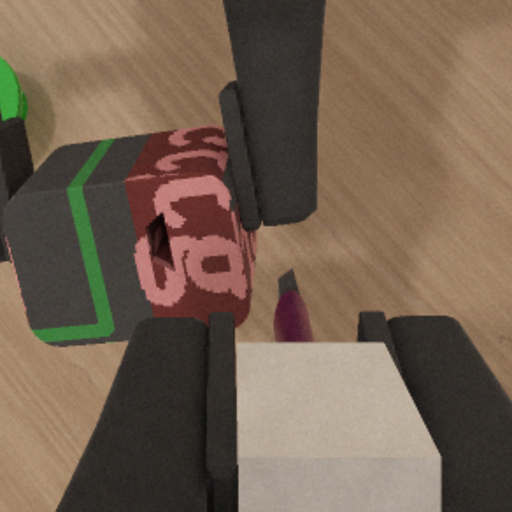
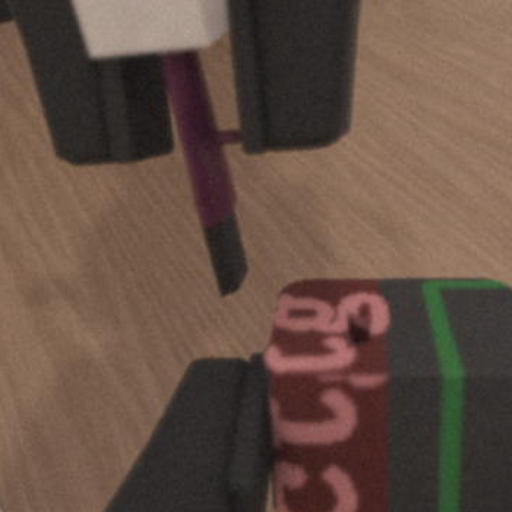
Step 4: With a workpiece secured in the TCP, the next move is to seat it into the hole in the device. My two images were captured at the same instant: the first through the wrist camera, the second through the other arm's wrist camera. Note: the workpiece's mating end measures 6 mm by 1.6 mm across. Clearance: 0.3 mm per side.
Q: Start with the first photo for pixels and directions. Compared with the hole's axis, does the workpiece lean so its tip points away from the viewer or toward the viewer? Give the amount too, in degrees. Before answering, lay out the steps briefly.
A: If it were straight, the workpiece would be seen about 31° from end-on
It's seen about 19° from end-on
Its tail end leans 31 - 19 = 12° toward the viewer, so its tip points away from the viewer
Answer: Away, 12°
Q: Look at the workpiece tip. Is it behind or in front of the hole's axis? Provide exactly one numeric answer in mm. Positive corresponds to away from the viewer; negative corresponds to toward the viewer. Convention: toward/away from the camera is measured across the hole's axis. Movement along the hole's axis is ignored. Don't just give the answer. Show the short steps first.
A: The first photo: tip at (285, 294), hole at (159, 243)
The second photo: tip at (236, 280), hole at (358, 328)
Let g be the gap along the axis, d the offset away from the first photo's camera, and s the offset to the right in the first photo
s ≈ 14.2 mm
In the first photo it looks 0.3 mm out along the axis: 0.48 g + 0.86 d - 0.15 s = 0.3
In the second photo it looks 5.0 mm out along the axis: 0.87 g + 0.46 d + 0.16 s = 5.0
Solving: g = 2.3 mm, d = 1.5 mm
Answer: +1.5
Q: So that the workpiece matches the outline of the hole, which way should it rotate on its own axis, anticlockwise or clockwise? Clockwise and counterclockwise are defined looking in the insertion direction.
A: Anticlockwise
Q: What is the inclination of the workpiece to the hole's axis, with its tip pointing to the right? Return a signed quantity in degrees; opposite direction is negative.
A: -2
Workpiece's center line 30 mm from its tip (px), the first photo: (315, 444)
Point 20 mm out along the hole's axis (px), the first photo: (117, 354)
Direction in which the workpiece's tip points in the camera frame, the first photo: [0.03, -0.06, 1.00]
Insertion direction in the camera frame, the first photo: [0.11, -0.27, 0.96]
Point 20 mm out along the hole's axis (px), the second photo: (356, 125)
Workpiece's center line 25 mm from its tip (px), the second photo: (179, 51)
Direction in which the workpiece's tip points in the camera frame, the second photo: [0.13, 0.88, 0.45]
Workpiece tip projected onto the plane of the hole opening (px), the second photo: (238, 299)
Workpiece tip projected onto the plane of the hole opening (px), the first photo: (285, 284)
